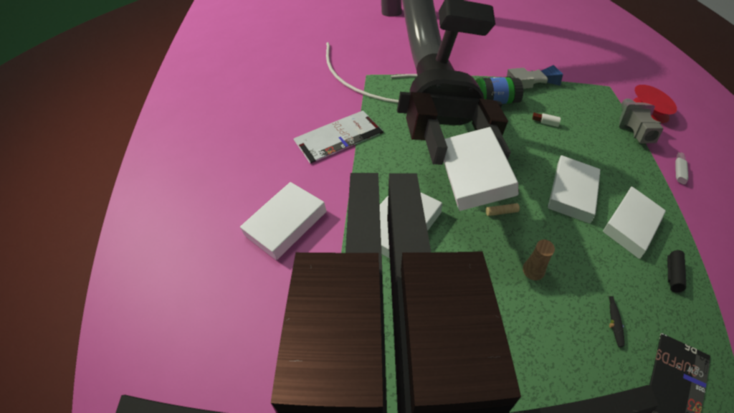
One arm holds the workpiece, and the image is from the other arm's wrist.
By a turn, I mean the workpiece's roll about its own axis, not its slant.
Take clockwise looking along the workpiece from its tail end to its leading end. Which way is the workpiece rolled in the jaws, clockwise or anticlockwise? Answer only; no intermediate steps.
Clockwise
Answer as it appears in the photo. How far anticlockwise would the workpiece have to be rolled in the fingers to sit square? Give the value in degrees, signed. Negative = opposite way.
-23
